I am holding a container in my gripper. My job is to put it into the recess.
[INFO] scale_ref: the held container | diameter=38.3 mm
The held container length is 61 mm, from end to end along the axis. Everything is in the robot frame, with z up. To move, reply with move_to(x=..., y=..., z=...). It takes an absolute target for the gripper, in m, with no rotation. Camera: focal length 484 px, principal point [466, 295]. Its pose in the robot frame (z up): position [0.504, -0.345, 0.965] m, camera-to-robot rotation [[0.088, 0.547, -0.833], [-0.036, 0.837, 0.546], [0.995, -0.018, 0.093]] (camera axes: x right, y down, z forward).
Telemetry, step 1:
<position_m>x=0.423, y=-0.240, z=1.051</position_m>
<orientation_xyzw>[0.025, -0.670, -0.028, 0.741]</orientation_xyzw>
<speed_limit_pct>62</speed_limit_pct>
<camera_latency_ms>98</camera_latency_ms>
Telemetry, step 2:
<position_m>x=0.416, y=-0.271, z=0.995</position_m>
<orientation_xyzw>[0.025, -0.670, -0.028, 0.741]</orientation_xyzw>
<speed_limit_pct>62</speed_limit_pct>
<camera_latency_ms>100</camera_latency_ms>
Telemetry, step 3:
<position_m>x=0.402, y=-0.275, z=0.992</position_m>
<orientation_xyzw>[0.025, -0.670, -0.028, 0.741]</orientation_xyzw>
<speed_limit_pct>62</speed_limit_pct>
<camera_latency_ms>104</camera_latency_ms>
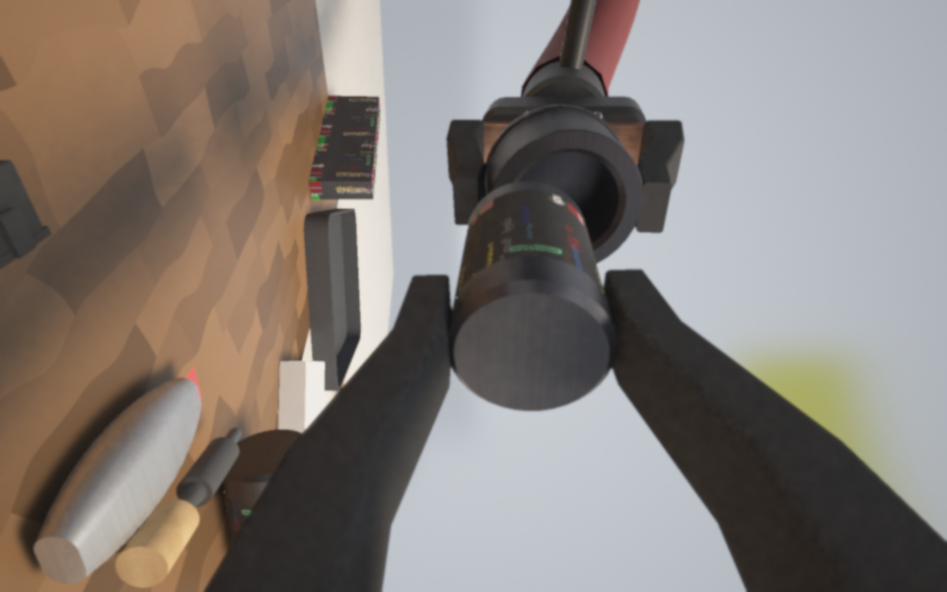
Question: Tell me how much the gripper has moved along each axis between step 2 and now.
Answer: x=-0.014, y=-0.004, z=-0.003
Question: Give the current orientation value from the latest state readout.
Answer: [0.025, -0.670, -0.028, 0.741]
